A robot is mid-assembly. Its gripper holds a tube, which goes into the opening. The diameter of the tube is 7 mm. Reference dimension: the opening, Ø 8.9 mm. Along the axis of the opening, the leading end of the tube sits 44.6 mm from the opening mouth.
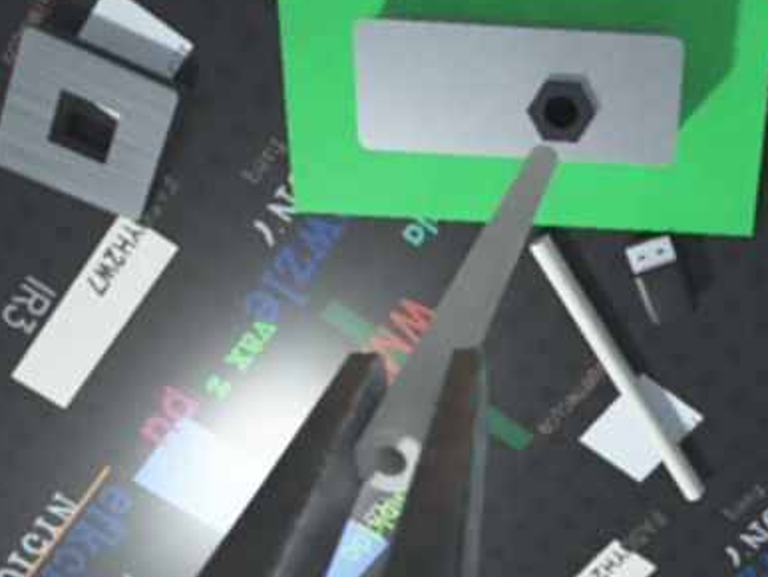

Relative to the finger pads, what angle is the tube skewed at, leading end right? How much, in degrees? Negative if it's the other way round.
4
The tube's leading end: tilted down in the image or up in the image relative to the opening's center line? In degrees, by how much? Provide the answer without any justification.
down, 1°
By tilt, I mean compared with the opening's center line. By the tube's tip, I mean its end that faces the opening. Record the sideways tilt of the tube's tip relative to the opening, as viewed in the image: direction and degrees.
Right, 2°
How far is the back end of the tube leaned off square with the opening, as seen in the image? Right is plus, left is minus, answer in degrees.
-2°
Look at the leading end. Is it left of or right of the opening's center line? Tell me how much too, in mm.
left, 0.8 mm
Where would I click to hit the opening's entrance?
(561, 112)
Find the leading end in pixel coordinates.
(542, 159)
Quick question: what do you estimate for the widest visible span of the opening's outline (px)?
33 px
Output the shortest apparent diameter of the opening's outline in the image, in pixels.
32 px
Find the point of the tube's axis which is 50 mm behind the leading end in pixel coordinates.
(503, 238)
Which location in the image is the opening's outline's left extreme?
(544, 112)
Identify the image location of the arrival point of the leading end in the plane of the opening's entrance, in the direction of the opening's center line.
(558, 114)
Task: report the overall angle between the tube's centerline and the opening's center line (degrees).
2°
